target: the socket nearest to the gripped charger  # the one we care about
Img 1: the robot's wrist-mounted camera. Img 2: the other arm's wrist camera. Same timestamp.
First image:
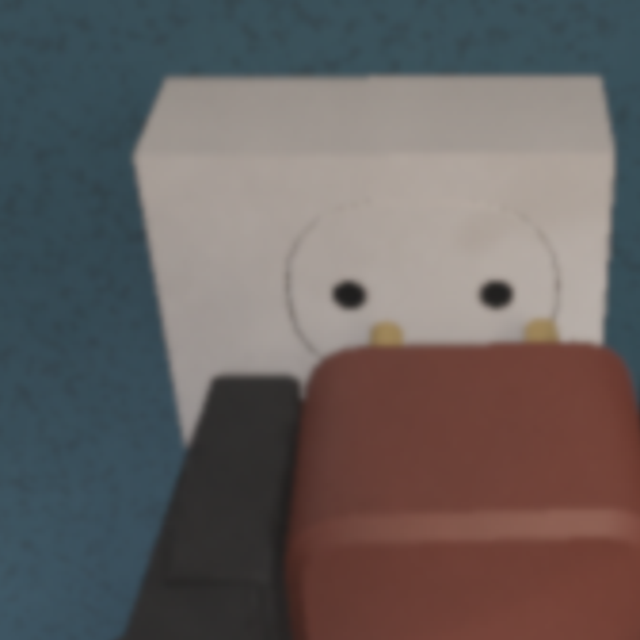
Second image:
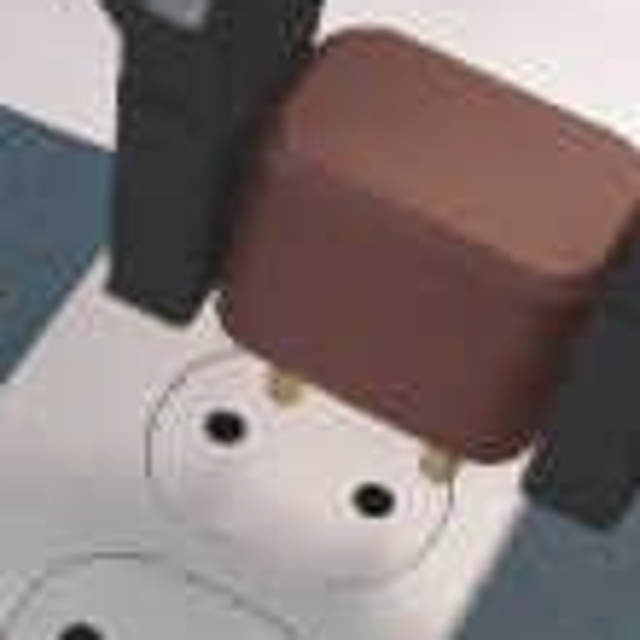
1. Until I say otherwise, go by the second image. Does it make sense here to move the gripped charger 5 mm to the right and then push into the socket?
Not yet. That move goes the wrong way. Tilt the gripped charger's rear end 2° to the left, pivoting on its leading end. Shift the gripped charger 5 mm to the left. Then guide it straight in.
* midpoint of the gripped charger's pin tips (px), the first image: [463, 331]
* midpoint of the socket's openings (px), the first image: [422, 295]
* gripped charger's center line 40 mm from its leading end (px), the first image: [475, 569]
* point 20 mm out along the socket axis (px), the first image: [418, 394]
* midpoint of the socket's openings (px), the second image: [299, 463]
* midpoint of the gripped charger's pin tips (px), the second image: [359, 431]
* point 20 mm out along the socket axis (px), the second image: [328, 357]
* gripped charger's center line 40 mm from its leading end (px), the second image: [449, 189]
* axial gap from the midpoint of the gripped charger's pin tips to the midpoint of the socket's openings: 9 mm
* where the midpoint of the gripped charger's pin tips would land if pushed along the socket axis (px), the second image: [344, 478]
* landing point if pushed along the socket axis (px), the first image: [463, 288]
